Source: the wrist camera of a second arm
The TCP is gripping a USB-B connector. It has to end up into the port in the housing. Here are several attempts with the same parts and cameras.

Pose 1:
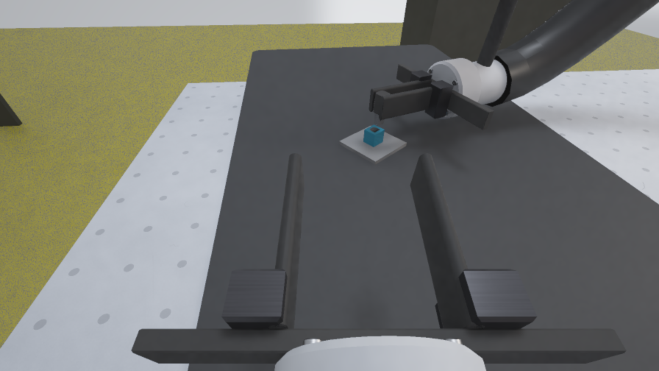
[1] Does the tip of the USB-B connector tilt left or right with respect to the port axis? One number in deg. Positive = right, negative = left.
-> -2

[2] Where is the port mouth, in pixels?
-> (374,129)

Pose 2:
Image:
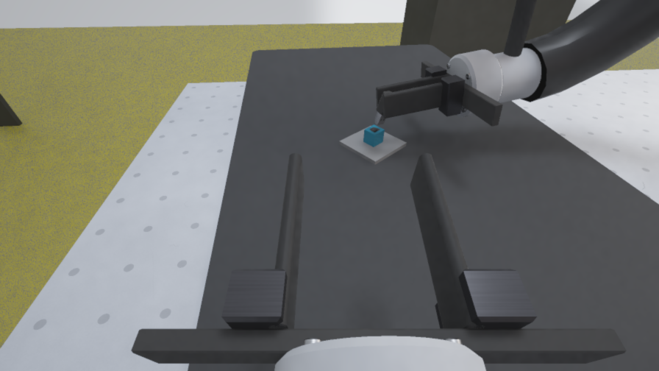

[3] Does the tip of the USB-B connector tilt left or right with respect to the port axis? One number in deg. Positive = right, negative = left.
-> -15

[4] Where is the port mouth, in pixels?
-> (374,129)

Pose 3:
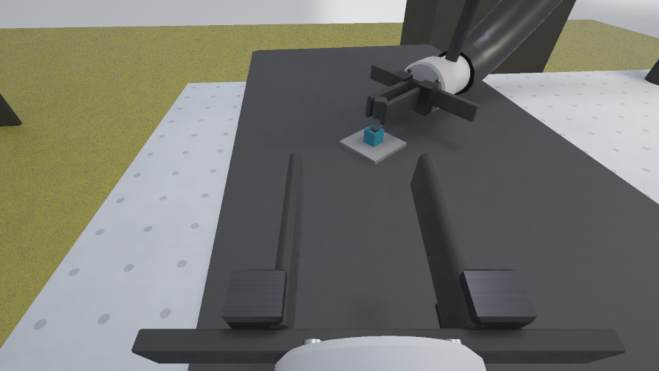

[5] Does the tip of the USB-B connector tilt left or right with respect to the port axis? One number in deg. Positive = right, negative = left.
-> 0

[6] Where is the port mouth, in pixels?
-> (374,129)

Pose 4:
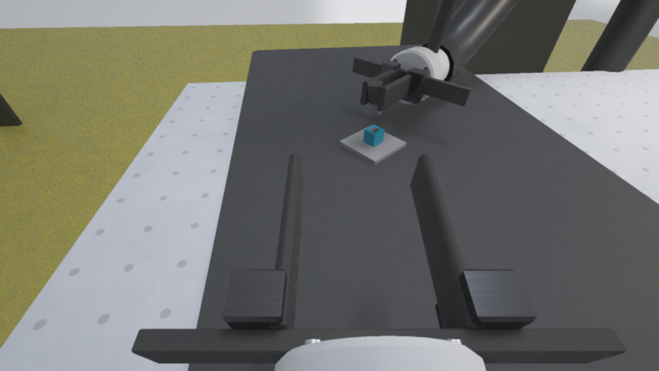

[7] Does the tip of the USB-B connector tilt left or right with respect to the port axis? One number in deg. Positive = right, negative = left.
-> +9

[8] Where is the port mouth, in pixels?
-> (374,129)

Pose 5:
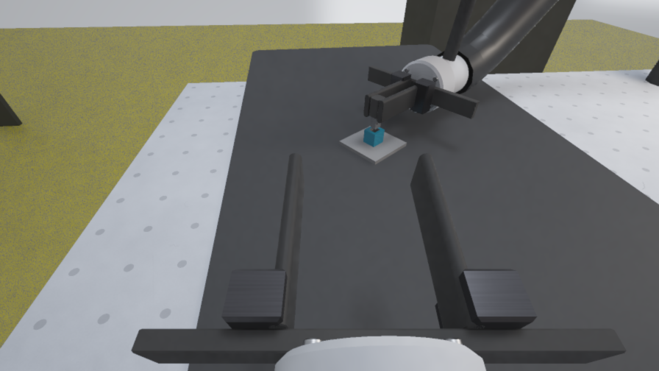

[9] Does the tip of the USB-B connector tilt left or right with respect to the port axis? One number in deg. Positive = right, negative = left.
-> 0

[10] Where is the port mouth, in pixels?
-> (374,129)

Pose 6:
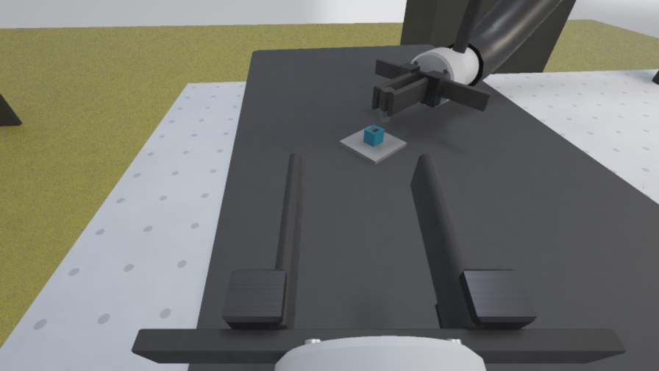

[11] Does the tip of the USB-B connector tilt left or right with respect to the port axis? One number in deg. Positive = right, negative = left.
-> +1

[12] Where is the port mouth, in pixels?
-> (374,129)

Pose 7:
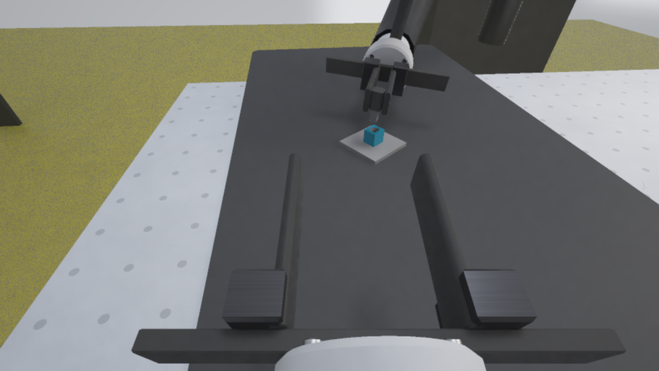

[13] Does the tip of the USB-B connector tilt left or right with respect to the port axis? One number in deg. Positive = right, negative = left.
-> -3

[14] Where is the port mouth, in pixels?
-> (374,129)

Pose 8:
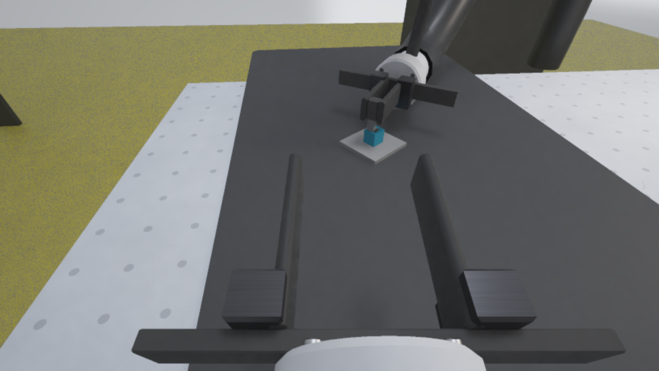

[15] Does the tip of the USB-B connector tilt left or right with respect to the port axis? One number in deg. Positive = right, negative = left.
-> -2

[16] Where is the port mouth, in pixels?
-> (374,129)
